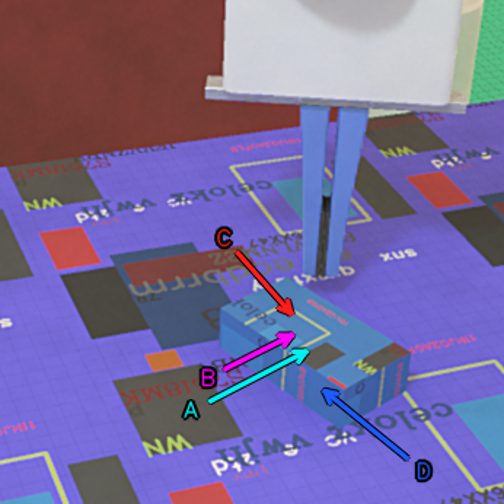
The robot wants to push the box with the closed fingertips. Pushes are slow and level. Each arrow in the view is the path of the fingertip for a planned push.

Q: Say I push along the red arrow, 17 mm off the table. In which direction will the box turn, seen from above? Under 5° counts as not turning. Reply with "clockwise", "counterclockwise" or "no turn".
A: no turn
